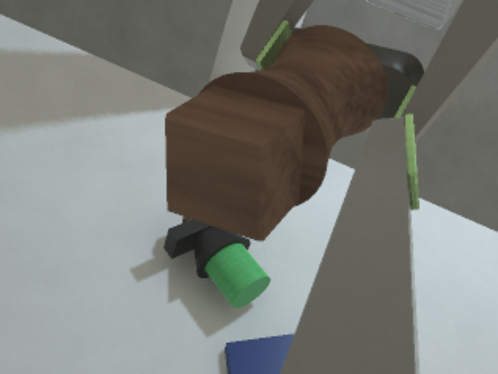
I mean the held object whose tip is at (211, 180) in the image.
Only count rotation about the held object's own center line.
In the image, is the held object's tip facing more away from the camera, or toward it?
toward
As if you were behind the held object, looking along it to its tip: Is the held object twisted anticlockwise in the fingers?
no
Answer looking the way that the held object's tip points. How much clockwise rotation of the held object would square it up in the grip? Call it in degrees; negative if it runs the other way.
-14.8
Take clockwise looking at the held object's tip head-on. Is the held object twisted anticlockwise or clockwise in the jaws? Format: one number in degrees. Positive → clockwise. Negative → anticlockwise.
-14.8
